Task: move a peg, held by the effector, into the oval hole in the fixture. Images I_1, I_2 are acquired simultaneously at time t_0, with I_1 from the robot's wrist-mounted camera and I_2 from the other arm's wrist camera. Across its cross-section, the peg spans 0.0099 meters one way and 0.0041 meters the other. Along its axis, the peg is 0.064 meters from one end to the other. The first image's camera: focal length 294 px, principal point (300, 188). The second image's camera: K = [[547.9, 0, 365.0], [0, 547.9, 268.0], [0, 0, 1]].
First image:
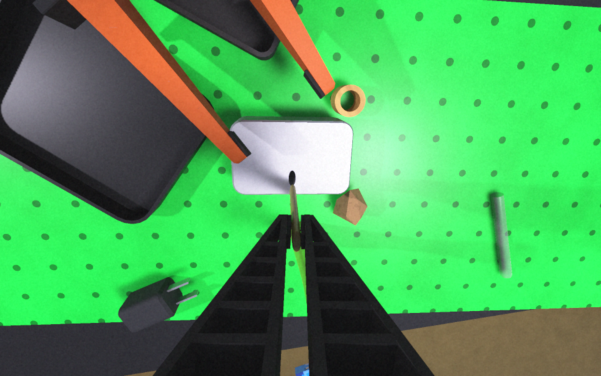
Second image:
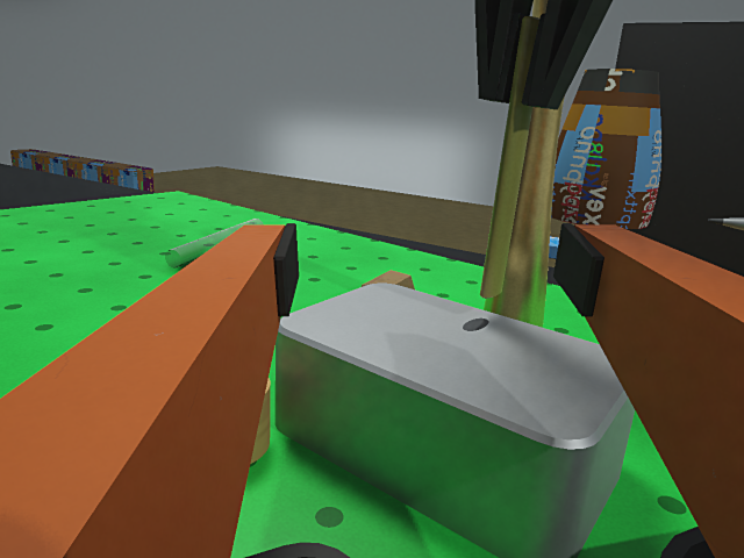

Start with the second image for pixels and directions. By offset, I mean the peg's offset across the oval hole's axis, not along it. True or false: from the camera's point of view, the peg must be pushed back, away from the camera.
False
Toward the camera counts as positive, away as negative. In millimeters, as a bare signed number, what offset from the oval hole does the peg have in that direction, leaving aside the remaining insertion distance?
-6.4
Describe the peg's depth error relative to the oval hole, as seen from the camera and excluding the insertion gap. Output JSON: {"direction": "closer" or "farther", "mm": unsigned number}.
{"direction": "farther", "mm": 6.4}
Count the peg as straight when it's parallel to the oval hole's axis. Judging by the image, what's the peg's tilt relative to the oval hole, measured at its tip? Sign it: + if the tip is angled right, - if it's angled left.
-2°
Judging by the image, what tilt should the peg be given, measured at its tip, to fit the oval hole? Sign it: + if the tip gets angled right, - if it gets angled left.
2°
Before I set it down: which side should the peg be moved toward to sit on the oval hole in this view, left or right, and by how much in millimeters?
Left, 2.7 millimeters
